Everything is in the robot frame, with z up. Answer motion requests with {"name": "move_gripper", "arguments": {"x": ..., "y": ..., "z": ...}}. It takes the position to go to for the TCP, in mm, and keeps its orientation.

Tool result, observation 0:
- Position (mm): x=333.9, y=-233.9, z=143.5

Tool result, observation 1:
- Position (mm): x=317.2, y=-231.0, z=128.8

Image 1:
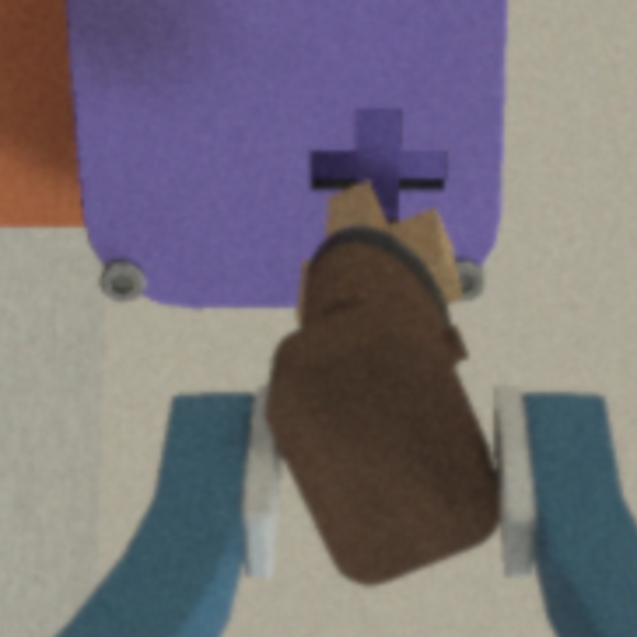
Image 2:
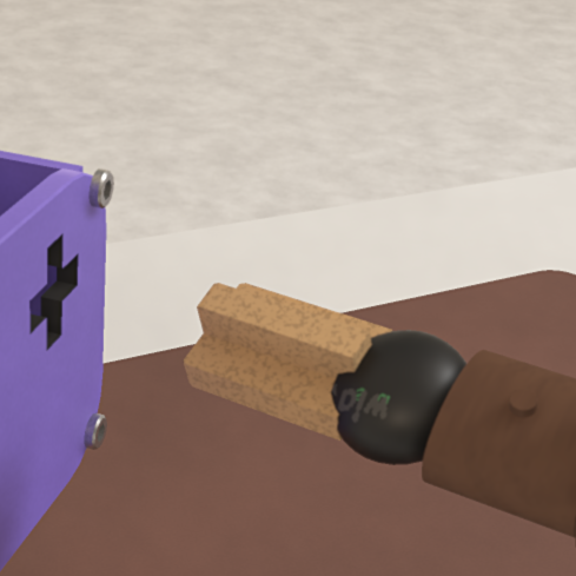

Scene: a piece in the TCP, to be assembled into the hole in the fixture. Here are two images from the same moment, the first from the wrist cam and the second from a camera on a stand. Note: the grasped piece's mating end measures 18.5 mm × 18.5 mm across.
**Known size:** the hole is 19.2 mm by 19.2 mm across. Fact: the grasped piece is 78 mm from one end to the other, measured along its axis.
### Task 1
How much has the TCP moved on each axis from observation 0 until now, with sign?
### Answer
x=-16.7, y=2.9, z=-14.7
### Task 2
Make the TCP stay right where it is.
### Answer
{"name": "move_gripper", "arguments": {"x": 317.2, "y": -231.0, "z": 128.8}}
